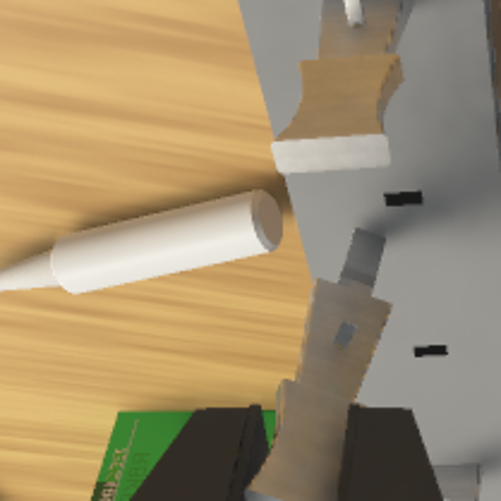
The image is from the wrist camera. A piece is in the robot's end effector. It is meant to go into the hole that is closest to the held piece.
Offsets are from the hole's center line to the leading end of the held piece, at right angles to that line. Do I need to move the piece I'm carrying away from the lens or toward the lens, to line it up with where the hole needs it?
I need to move it toward the lens.

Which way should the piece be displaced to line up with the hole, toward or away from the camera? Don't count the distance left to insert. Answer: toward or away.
toward

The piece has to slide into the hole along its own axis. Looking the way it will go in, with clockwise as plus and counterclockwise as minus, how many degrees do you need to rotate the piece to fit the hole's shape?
-27°

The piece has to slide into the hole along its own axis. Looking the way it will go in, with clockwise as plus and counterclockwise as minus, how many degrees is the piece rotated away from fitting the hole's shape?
+27°

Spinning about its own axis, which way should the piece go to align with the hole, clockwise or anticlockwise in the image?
It should go anticlockwise.

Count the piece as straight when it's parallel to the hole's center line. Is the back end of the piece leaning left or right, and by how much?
Left, 4°

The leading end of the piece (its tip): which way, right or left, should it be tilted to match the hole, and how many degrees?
Left, 4°

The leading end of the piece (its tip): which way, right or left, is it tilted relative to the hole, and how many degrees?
Right, 4°

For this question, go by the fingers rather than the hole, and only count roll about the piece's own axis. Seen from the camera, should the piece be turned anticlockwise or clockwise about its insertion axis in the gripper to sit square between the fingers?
Anticlockwise

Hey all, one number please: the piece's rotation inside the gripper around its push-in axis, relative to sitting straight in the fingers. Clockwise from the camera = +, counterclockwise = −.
21°

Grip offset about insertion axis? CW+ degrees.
+21°

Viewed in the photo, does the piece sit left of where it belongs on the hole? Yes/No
Yes

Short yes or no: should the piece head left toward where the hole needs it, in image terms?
No
